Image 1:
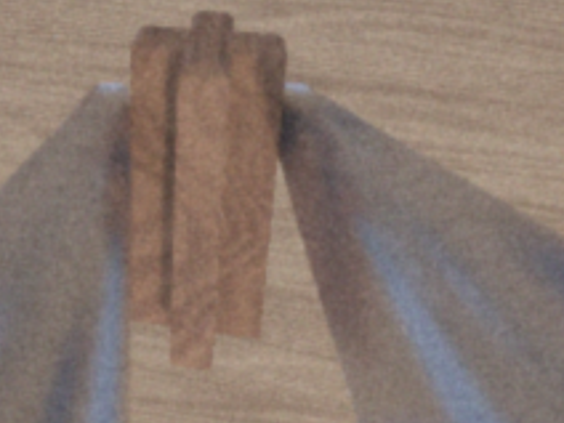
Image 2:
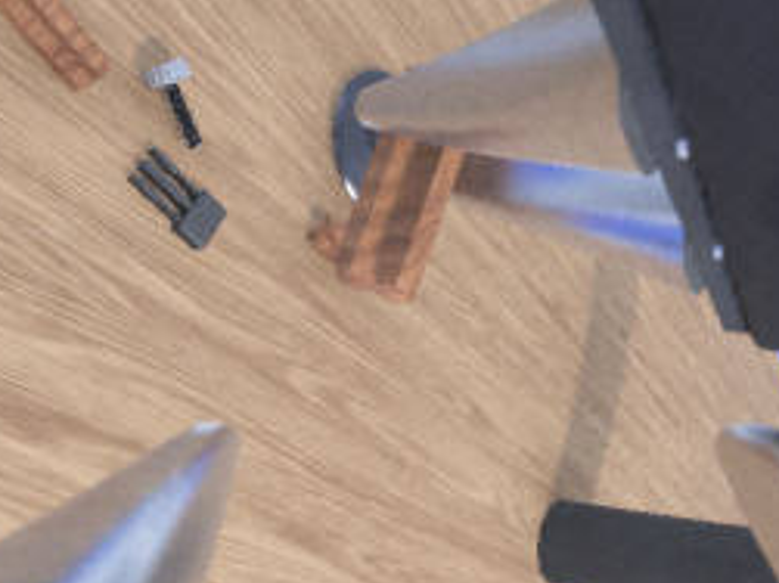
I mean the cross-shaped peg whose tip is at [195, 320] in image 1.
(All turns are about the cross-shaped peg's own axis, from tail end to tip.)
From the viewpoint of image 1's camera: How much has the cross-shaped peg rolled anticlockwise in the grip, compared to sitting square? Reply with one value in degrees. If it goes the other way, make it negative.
-10
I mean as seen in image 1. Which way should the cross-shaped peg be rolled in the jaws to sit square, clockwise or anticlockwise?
Anticlockwise
